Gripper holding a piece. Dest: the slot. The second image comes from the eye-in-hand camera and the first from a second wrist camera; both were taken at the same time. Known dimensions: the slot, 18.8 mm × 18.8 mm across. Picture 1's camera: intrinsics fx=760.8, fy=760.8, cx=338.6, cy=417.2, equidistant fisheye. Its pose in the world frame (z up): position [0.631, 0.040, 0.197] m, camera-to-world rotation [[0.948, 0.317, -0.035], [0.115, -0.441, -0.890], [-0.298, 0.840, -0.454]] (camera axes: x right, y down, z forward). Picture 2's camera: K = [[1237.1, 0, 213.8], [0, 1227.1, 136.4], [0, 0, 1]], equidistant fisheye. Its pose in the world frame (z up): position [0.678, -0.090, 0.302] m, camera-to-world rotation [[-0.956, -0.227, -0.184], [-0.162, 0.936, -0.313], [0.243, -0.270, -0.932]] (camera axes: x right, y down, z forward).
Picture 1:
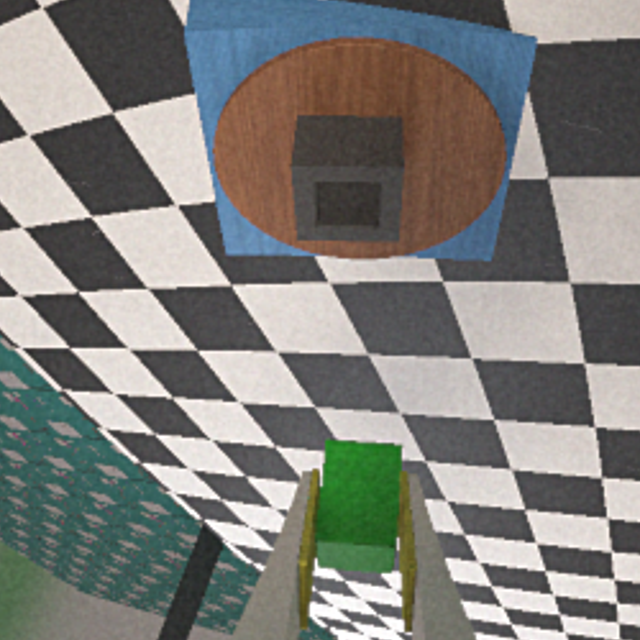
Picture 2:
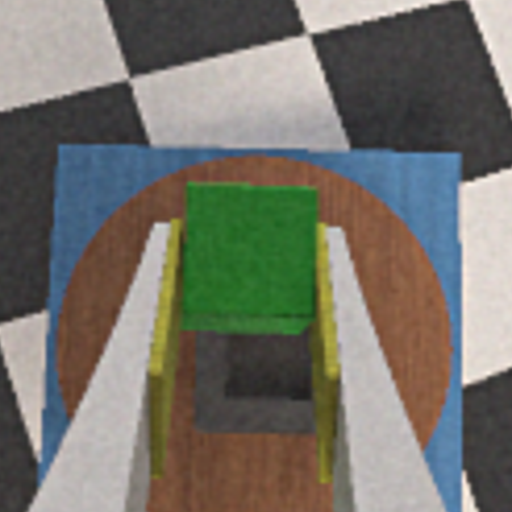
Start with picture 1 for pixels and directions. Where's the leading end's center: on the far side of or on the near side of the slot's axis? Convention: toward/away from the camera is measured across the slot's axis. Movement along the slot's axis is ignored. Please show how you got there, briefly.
Leading end at (363, 458), slot at (347, 205)
Gap along the axis ≈ 81.9 mm
Pushed straight in, it lands at (368, 214)
Its miss has a component of 8.0 px to the far side
Scale that way ≈ 2.28 px/mm
Offset = 8.0 / 2.28 = 3.5 mm
Answer: far side
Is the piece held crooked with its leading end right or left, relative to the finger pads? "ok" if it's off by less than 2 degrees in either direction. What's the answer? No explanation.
right
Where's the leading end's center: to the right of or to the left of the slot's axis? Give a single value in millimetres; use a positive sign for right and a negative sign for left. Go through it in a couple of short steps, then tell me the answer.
Leading end at (363, 458), slot at (347, 205)
Gap along the axis ≈ 81.9 mm
Pushed straight in, it lands at (368, 214)
Its miss has a component of 21.0 px right
Scale that way ≈ 3.31 px/mm
Offset = 21.0 / 3.31 = 6.3 mm
Answer: 6.3
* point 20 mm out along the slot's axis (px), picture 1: (345, 255)
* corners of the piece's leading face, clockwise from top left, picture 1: (327, 438), (400, 444), (396, 477), (329, 472)
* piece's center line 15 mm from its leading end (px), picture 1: (359, 514)
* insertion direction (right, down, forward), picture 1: [0.04, -0.88, 0.48]
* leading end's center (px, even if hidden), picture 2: (241, 274)
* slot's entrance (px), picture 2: (269, 356)
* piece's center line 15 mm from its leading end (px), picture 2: (246, 261)
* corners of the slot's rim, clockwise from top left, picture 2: (227, 313), (312, 315), (311, 399), (225, 397)
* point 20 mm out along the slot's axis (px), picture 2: (271, 345)
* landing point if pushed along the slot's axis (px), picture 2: (241, 339)
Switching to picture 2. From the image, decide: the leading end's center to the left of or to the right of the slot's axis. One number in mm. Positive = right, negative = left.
-6.2
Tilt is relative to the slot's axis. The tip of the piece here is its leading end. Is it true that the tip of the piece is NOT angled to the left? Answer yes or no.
no
